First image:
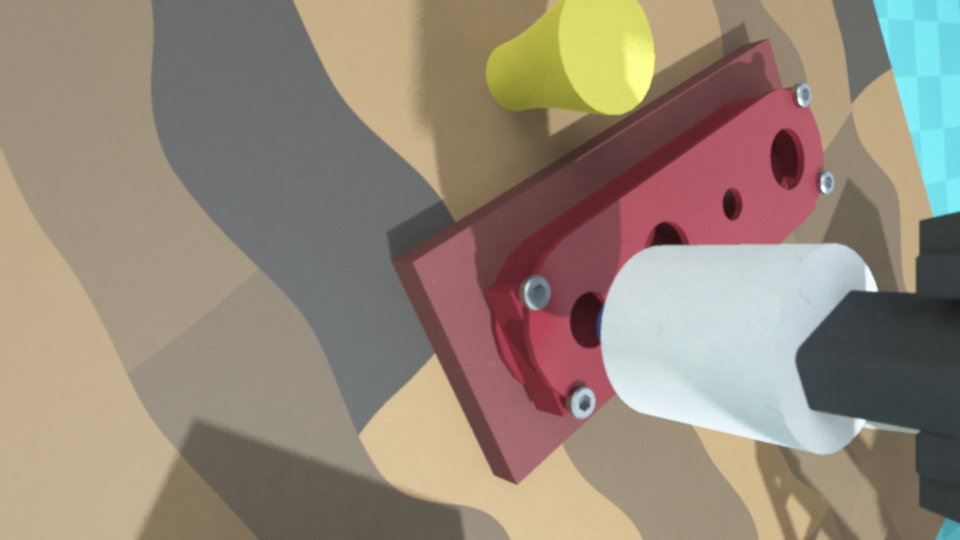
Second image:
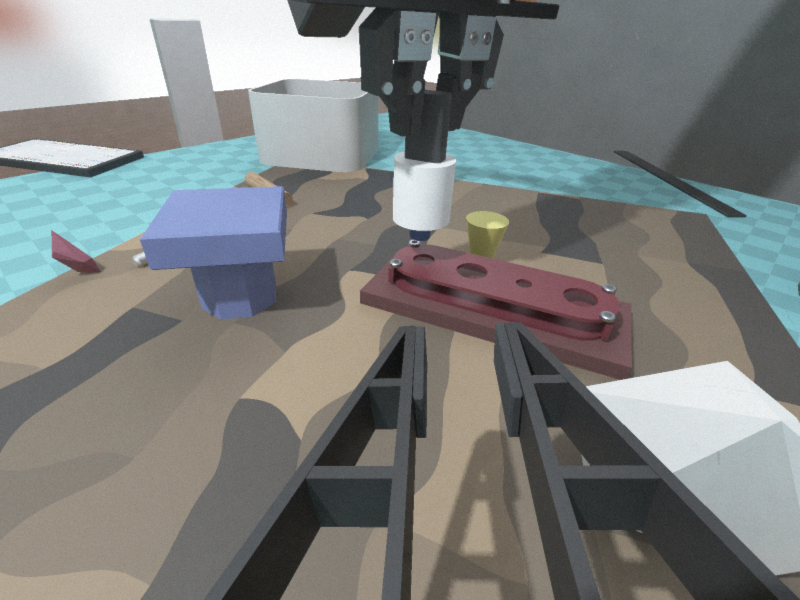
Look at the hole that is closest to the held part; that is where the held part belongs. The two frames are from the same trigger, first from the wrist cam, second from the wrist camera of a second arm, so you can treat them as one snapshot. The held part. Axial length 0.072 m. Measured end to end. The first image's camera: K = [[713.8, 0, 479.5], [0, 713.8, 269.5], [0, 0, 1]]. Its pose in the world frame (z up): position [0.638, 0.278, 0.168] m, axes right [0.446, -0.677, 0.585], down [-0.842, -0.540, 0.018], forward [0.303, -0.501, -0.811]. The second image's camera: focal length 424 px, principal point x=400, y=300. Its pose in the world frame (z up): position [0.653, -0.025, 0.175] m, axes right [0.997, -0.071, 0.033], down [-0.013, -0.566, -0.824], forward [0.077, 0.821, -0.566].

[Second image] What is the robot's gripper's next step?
Shift the held part 3 mm right and 4 mm closer to the camera. Then slide it straight in.
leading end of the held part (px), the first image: x=616, y=325
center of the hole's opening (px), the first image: x=591, y=320
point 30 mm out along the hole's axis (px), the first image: x=711, y=332
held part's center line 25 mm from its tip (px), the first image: x=729, y=337
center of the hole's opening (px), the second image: x=423, y=259
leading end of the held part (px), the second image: x=419, y=236
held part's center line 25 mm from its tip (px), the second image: x=422, y=192
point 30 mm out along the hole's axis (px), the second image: x=427, y=208
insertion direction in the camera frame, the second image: [-0.03, 0.82, 0.57]
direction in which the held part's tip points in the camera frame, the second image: [-0.03, 0.82, 0.57]
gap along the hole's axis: 12 mm
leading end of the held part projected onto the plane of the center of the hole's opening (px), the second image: x=418, y=255
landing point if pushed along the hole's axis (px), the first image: x=574, y=320
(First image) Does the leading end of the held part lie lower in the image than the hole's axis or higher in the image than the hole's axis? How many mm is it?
0 mm
